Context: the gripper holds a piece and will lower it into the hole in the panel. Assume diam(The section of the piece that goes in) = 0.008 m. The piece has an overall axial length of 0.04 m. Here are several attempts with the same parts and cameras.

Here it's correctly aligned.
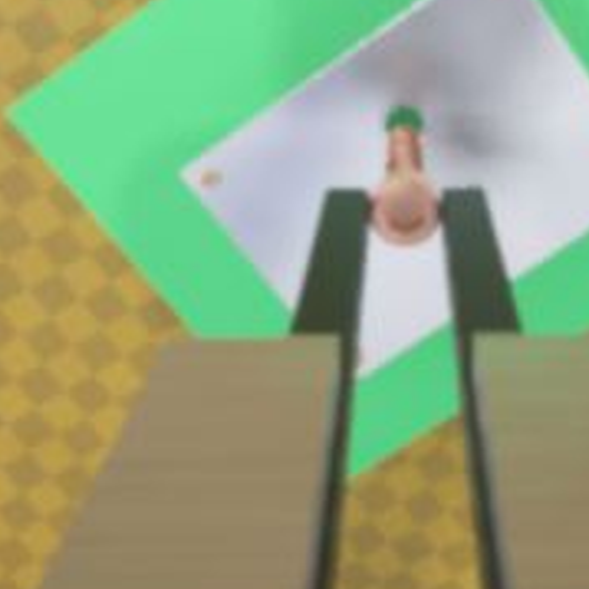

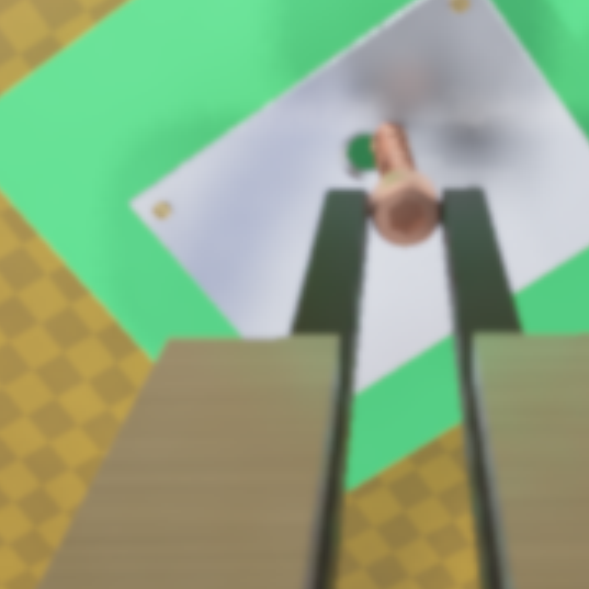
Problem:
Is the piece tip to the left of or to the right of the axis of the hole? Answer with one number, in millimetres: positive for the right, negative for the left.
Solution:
4.9
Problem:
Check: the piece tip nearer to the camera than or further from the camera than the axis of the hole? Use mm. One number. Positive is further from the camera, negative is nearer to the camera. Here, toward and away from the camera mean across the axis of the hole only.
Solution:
-4.8
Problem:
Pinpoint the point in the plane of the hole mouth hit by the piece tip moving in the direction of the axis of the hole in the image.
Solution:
(390, 137)

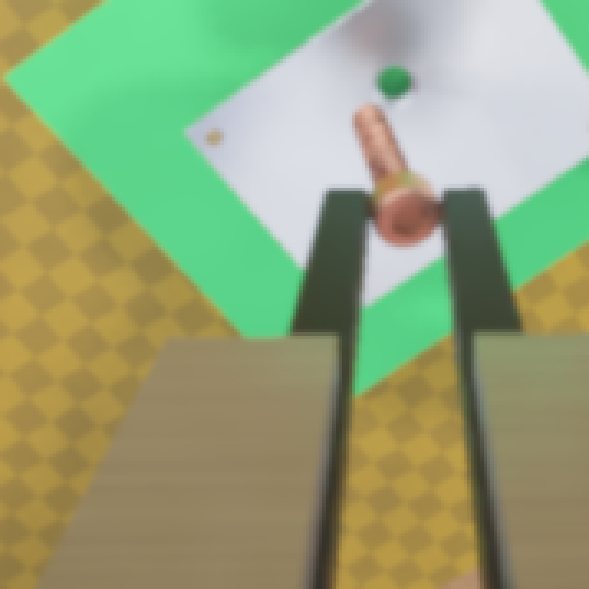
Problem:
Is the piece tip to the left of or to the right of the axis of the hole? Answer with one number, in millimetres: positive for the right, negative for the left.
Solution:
-7.6
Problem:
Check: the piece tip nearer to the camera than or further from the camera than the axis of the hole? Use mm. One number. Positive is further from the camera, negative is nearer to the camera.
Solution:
-3.2
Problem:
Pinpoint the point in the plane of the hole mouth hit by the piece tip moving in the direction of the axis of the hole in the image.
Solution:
(363, 78)

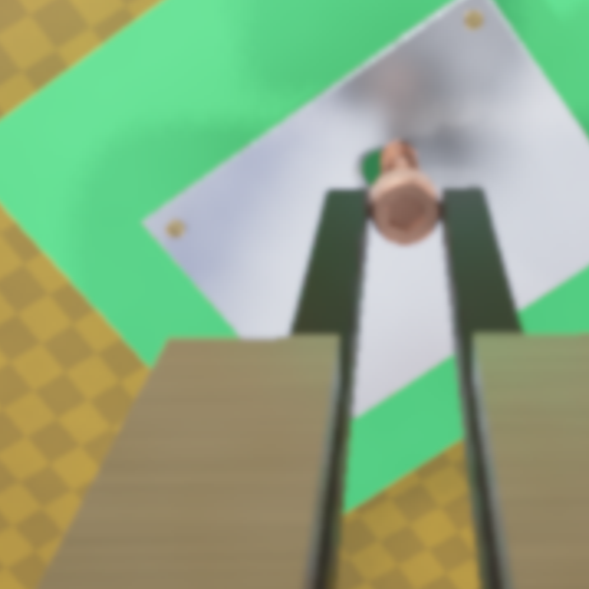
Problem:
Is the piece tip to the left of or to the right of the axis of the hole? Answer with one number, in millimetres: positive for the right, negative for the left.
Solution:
4.2
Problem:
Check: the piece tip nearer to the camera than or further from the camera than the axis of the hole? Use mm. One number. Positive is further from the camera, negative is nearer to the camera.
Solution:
-3.7
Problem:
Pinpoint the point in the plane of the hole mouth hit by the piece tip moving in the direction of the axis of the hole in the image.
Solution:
(398, 155)
